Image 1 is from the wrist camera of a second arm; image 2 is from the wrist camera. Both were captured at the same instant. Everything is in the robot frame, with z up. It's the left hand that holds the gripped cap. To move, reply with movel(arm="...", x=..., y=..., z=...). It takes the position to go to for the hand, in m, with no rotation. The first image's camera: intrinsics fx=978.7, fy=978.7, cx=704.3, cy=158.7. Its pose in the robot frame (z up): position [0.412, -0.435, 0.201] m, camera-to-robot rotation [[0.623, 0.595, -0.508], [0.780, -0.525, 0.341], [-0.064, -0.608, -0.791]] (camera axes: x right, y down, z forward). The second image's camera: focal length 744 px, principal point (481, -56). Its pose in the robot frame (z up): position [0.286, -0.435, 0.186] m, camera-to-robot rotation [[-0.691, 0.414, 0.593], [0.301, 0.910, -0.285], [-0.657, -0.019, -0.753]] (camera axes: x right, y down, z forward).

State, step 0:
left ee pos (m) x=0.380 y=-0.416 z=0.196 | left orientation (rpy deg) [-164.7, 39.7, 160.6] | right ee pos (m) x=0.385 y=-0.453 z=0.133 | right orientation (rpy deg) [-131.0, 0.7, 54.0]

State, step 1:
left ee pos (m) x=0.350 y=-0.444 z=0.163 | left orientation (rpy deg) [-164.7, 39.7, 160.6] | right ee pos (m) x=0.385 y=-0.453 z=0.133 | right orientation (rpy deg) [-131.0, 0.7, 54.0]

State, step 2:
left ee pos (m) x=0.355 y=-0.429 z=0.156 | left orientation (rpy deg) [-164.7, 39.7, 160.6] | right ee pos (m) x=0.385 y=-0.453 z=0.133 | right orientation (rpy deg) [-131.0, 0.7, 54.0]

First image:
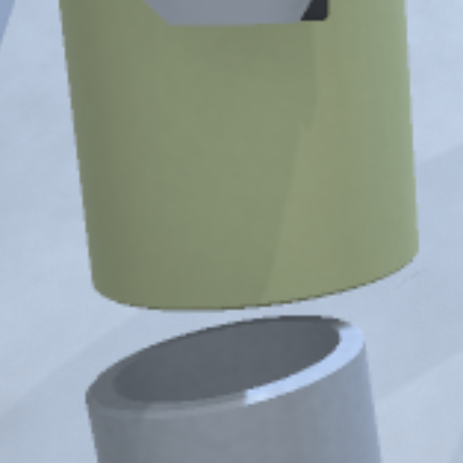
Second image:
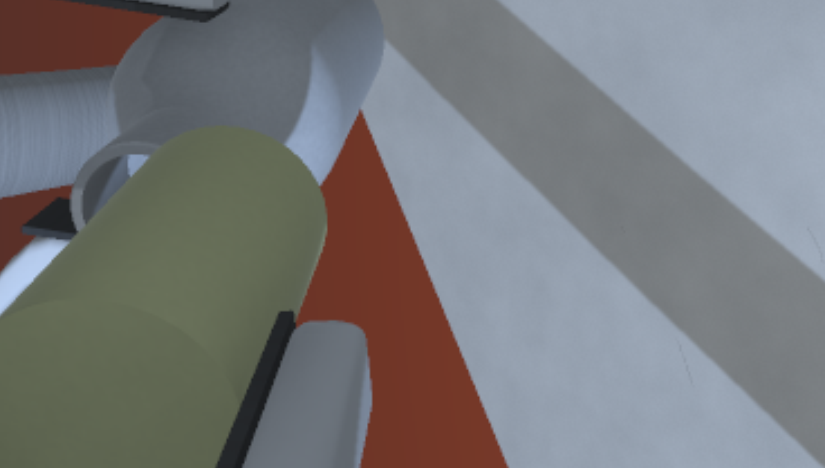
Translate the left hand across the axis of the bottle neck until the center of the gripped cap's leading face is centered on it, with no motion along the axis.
movel(arm="left", x=0.363, y=-0.432, z=0.163)
